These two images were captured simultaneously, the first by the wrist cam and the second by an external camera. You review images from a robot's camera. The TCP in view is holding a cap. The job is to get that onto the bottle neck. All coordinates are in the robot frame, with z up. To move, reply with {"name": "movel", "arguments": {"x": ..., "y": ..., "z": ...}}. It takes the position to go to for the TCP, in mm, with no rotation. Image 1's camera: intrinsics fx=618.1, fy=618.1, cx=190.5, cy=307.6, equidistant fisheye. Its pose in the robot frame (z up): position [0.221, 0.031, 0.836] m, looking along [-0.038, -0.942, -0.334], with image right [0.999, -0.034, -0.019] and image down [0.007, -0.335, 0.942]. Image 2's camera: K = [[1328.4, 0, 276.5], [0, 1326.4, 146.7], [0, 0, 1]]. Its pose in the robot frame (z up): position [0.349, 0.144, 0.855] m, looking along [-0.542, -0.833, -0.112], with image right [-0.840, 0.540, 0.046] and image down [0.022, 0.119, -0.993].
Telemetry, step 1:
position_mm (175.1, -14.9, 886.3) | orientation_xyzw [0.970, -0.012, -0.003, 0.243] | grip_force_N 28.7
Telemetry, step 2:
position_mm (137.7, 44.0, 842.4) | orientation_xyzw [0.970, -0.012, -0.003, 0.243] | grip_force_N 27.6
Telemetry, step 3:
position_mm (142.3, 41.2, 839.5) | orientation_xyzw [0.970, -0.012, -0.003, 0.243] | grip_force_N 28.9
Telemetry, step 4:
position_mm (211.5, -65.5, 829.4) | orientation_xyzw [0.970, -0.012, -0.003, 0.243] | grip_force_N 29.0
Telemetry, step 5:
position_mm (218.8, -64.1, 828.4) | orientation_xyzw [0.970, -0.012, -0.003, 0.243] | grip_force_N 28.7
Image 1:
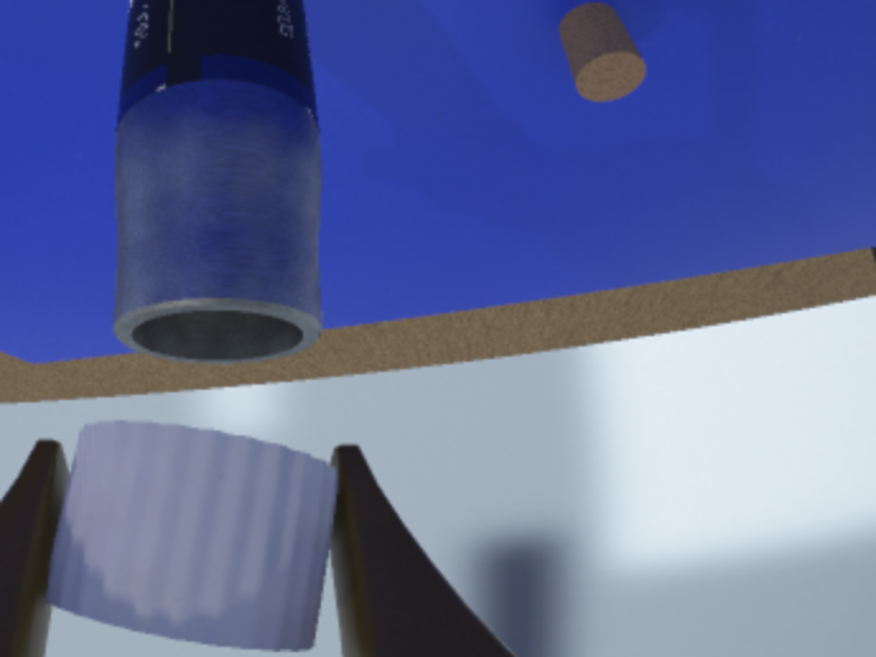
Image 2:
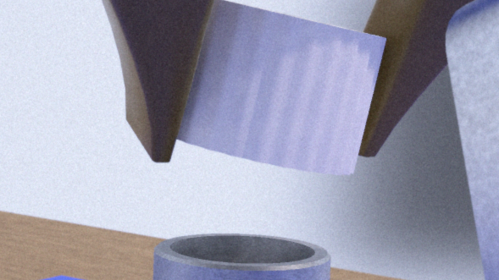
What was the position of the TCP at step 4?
(211.5, -65.5, 829.4)
